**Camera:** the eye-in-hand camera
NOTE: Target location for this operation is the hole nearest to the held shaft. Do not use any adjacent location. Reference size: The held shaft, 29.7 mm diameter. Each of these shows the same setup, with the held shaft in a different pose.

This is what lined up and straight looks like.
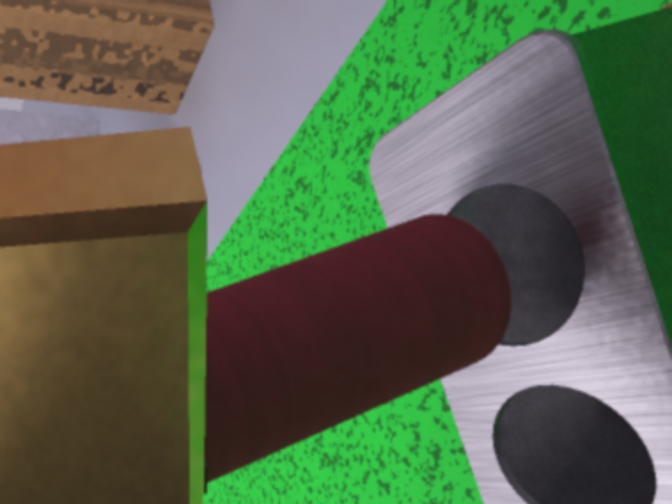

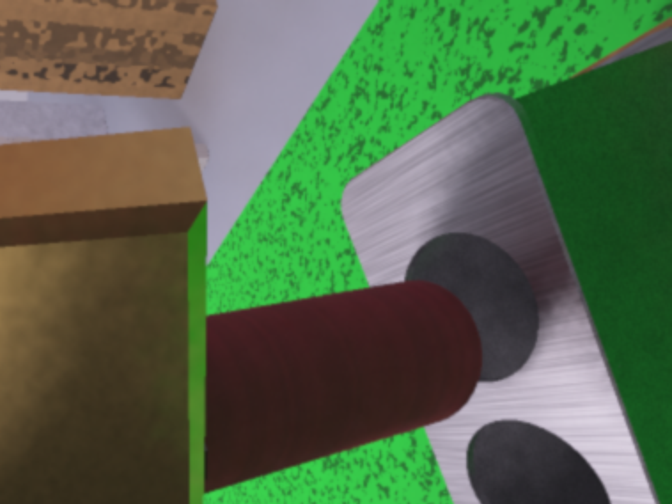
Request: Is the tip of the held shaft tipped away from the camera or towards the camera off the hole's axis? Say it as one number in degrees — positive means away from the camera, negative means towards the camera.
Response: +11
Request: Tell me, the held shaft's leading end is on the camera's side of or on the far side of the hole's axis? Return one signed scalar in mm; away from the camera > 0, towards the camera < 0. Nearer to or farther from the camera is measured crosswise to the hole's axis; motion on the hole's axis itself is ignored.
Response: +3.4
